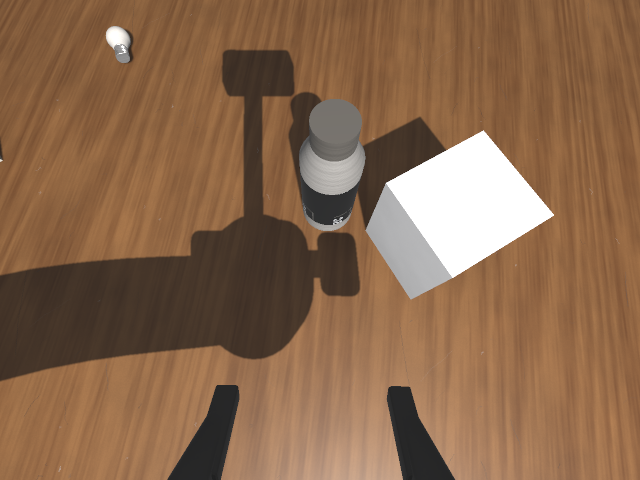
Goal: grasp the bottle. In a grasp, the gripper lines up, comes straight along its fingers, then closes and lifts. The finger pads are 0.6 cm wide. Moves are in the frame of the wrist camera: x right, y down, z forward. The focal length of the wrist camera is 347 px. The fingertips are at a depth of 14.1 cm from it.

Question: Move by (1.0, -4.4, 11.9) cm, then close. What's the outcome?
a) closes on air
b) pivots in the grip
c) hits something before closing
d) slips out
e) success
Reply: a

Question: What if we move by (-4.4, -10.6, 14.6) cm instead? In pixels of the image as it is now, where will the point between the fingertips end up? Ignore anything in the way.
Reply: (263, 187)

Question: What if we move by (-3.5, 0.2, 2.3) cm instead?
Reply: (240, 374)

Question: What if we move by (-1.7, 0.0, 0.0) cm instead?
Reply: (271, 392)

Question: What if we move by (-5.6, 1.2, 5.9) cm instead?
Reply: (218, 367)
